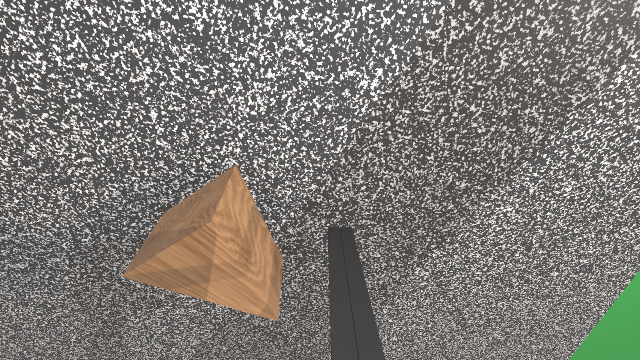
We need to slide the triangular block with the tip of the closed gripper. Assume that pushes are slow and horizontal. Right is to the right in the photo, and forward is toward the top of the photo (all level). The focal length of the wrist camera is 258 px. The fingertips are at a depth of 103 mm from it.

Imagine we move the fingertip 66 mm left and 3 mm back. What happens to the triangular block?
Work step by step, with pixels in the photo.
The push goes from [339, 231] to [174, 241].
In the photo, it goes mostly left.
The center of mass is at [221, 244]. Projected to the push's height, it's at [217, 255].
The push's line passes above the center of mass.
Pushing left, above the center of mass, turns it counterclockwise.
Answer: It slides, and turns counterclockwise by about 50° (seen from above).
